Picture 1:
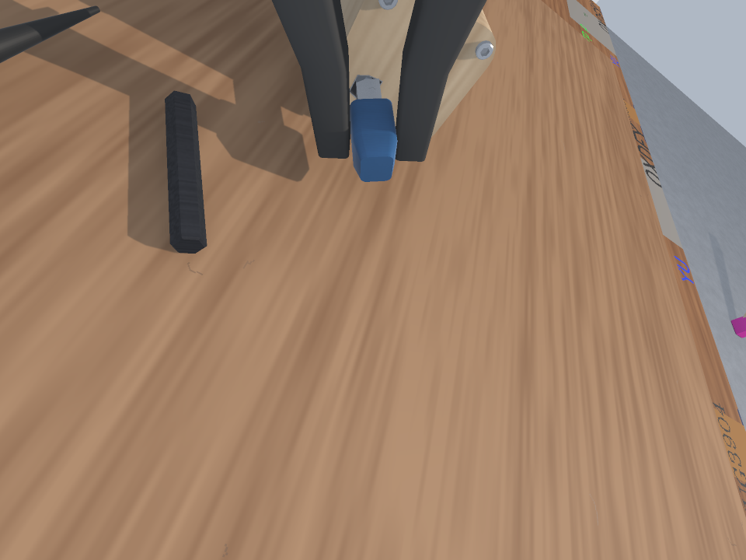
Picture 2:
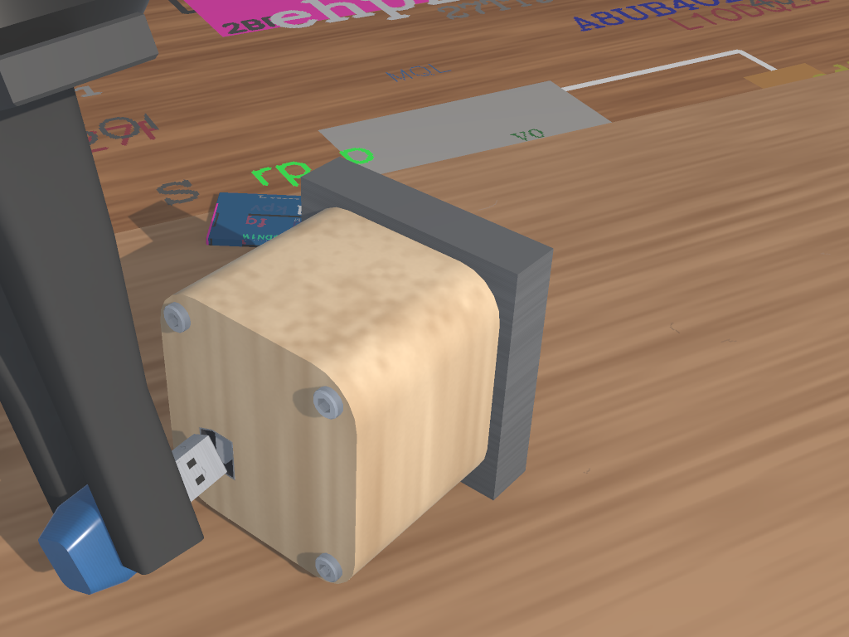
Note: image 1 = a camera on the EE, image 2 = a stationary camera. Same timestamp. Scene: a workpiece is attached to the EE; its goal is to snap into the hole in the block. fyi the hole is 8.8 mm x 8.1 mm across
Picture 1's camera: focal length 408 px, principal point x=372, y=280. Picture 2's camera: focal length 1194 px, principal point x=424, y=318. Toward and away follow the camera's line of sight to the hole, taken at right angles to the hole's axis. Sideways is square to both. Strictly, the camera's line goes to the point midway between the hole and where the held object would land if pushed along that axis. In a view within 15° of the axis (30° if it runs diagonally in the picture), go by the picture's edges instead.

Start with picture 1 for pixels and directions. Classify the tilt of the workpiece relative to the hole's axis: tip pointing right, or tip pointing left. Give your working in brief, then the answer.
Tip at x=367, y=89
30 mm back along its center line: x=375, y=161
If it were straight, that would be at x=377, y=156
The difference has a component of 3.0 px left
At about 3.42 px/mm, that's 3.0 / 3.42 = 0.9 mm
Its back end leans asin(0.9 / 30) = 2° that way, so its tip points right
Answer: Right

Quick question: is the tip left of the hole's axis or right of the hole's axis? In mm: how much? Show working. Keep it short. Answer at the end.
Tip at x=367, y=89, hole at x=364, y=88
Gap along the axis ≈ 2.4 mm
Pushed straight in, it lands at x=366, y=84
Its miss has a component of 2.3 px right
Scale that way ≈ 3.04 px/mm
Offset = 2.3 / 3.04 = 0.8 mm
Answer: Right, 0.8 mm

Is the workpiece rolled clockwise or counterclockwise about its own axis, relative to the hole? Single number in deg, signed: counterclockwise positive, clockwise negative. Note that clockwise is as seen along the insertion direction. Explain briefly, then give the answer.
Across its tip, its midline runs from x=356, y=89 to x=378, y=88
Matched to the hole, that would run from x=357, y=85 to x=377, y=92
So it's rolled about 27° counterclockwise
Answer: +27

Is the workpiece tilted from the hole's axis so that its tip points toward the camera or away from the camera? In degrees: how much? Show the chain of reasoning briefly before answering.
If it were straight, the workpiece would be seen about 36° from end-on
It's seen about 41° from end-on
Its back end leans 41 - 36 = 5° away from the camera, so its tip points toward the camera
Answer: Toward, 5°

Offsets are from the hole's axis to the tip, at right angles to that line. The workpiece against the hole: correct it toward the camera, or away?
away

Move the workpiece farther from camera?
Yes
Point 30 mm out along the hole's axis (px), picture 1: x=374, y=153
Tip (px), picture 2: x=206, y=451
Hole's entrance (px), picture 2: x=217, y=450
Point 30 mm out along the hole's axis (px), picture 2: x=86, y=542
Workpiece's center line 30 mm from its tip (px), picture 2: x=77, y=555
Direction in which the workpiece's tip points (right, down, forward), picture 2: [0.60, -0.51, 0.62]
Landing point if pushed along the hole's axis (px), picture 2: x=216, y=444

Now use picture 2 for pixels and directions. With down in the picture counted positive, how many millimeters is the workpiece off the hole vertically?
-1.0 mm

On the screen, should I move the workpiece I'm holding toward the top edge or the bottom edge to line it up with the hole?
bottom
